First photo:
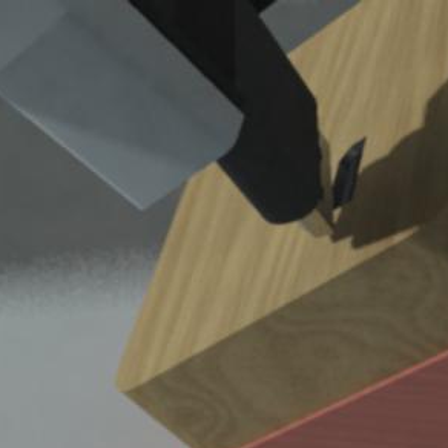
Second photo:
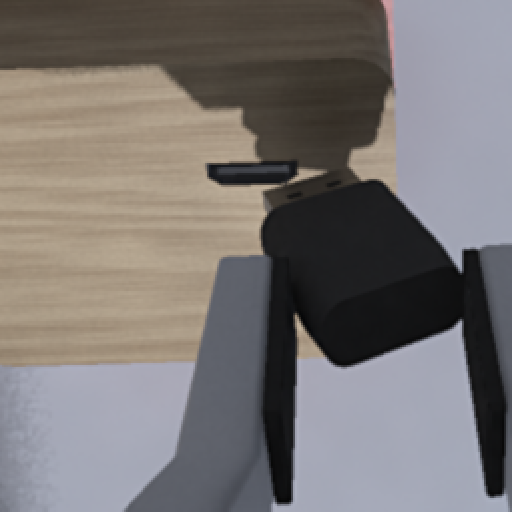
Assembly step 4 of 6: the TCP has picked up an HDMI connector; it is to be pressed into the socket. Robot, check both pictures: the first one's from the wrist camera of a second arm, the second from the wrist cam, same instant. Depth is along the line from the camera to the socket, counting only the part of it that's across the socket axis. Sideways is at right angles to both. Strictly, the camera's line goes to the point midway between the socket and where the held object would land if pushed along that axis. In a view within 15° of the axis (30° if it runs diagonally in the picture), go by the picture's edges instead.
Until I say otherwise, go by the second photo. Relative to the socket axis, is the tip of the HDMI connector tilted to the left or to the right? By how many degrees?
18° left
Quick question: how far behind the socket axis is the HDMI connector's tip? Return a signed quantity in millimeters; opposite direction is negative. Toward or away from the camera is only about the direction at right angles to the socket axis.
-1.4
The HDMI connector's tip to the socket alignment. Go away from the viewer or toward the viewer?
Away
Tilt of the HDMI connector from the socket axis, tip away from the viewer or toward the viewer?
Away
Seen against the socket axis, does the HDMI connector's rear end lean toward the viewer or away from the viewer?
Toward
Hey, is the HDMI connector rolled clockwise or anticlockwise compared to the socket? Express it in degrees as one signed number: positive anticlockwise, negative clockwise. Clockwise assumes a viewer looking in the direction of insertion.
1
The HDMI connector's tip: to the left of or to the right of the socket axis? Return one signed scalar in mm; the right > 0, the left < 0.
8.6
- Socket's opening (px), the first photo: (346, 175)
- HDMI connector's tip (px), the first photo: (317, 193)
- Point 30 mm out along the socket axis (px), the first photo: (196, 24)
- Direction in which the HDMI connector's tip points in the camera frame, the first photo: [0.46, 0.37, 0.81]
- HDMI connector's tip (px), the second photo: (307, 192)
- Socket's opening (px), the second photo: (252, 173)
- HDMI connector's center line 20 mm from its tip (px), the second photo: (354, 257)
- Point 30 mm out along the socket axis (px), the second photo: (234, 358)
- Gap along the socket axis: 4.3 mm
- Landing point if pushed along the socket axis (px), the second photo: (307, 170)
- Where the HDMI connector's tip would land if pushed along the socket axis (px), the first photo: (338, 214)
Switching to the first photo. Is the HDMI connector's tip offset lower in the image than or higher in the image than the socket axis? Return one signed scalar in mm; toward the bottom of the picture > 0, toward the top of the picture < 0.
4.5
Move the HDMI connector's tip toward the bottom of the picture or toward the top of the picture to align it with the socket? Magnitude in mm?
4.5 mm up
